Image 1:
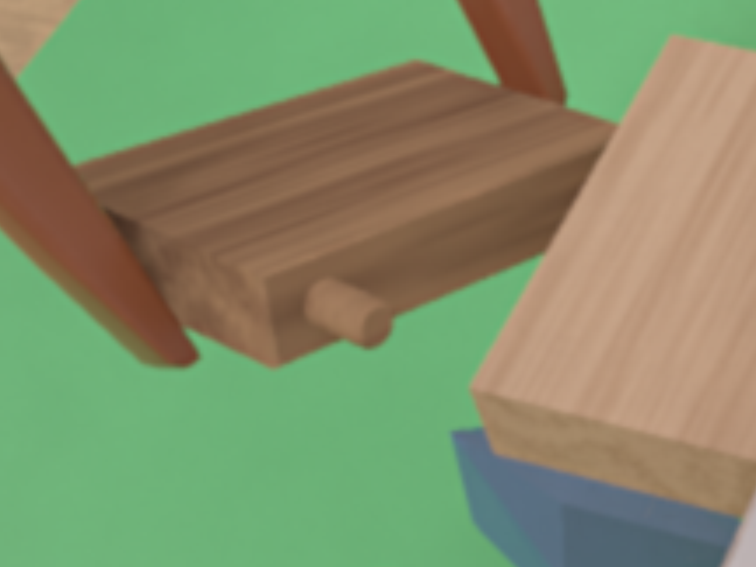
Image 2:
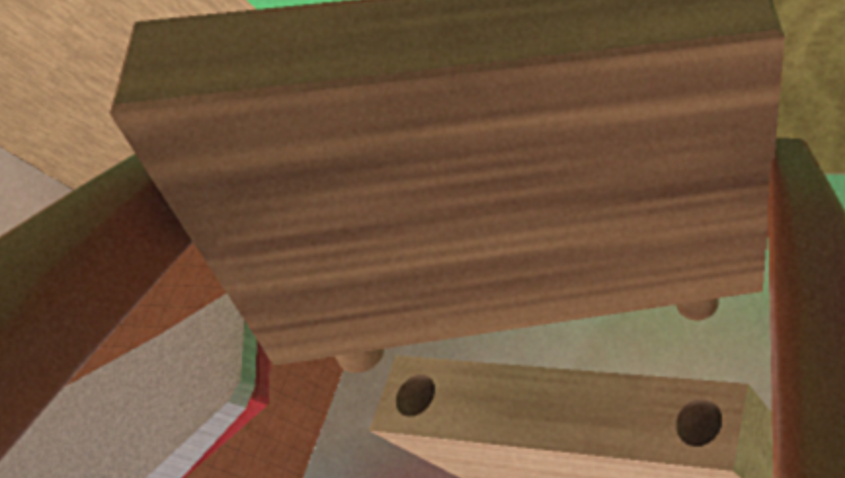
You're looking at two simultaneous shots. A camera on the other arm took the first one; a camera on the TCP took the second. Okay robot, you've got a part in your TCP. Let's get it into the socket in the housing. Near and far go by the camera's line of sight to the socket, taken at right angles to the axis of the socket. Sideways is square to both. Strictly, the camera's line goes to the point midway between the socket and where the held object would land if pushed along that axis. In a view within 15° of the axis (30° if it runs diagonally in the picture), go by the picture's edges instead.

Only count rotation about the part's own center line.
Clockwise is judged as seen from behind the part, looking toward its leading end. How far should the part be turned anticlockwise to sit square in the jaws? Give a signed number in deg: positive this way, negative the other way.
-12.9
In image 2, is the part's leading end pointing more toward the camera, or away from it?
away
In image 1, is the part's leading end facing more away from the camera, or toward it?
toward
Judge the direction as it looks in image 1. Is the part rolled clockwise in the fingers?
yes
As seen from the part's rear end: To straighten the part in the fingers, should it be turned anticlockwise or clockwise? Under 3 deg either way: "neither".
clockwise
